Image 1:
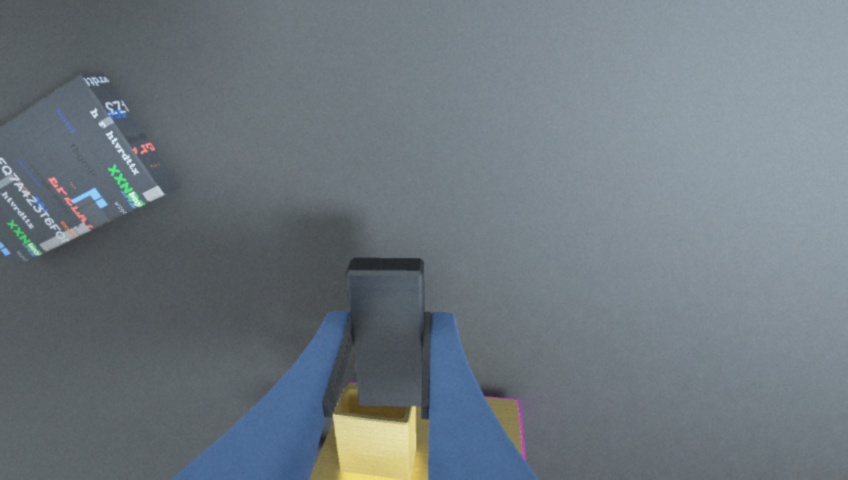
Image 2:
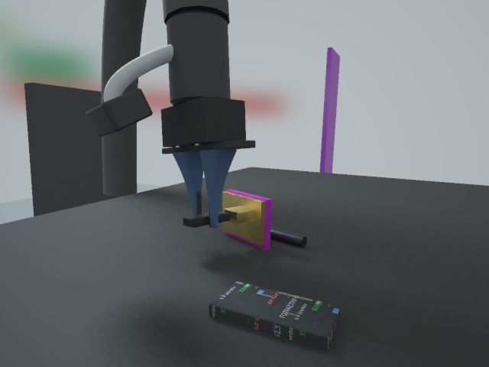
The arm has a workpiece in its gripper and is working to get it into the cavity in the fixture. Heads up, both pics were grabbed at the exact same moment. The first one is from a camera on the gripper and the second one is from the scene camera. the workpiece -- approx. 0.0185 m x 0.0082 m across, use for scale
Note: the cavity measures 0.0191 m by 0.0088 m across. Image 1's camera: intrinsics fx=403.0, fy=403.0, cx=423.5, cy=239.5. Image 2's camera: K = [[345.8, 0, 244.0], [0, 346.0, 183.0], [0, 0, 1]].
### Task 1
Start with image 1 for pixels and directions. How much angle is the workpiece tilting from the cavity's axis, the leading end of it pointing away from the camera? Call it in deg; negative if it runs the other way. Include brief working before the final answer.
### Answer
If it were straight, the workpiece would be seen about 44° from end-on
It's seen about 44° from end-on
Its back end leans 44 - 44 = 0°
=> 0

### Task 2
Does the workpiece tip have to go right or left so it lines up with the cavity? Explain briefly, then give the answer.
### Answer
Leading end at (392, 397), cavity at (374, 403)
Gap along the axis ≈ 3.1 mm
Pushed straight in, it lands at (392, 405)
Its miss has a component of 17.7 px right
Scale that way ≈ 3.46 px/mm
Offset = 17.7 / 3.46 = 5.1 mm
=> Left

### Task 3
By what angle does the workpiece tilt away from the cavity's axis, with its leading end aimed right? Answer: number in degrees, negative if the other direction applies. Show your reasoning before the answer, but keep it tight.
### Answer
Leading end at (392, 397)
30 mm back along its center line: (387, 310)
If it were straight, that would be at (387, 310)
The difference has a component of 0.0 px right
At about 3.93 px/mm, that's 0.0 / 3.93 = 0.0 mm
Its back end leans asin(0.0 / 30) = 0° that way
=> 0

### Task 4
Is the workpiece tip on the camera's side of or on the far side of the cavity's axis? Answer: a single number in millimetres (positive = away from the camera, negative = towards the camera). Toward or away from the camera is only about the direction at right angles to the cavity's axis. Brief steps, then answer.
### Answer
Image 1: leading end at (392, 397), cavity at (374, 403)
Image 2: leading end at (224, 215), cavity at (230, 216)
Let g be the gap along the axis, d the offset away from image 1's camera, and s the offset to the right in image 1
s ≈ 5.1 mm
In image 1 it looks 1.1 mm out along the axis: 0.69 g + 0.73 d - 0.02 s = 1.1
In image 2 it looks -1.6 mm across the axis (down is positive): 1.0 d - 0.04 s = -1.6
Solving: g = 3.2 mm, d = -1.4 mm
=> -1.4

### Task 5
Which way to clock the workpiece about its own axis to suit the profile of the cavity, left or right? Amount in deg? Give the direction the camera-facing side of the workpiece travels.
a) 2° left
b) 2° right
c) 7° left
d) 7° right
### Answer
c

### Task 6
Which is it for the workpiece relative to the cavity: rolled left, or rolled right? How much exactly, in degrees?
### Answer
7° right
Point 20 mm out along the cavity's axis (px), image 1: (370, 349)
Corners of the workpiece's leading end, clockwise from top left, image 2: (219, 211), (229, 213), (230, 219), (220, 218)
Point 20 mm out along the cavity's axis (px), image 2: (214, 219)
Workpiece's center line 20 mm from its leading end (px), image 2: (208, 218)
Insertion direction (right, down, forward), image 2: [0.76, -0.08, 0.64]
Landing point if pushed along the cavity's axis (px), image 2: (227, 215)
